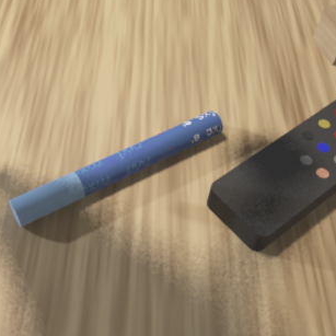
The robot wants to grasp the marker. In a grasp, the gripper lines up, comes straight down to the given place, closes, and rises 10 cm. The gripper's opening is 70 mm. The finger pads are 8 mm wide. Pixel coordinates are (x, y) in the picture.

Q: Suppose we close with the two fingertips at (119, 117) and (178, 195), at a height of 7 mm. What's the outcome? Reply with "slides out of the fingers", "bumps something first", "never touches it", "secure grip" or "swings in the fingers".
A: secure grip
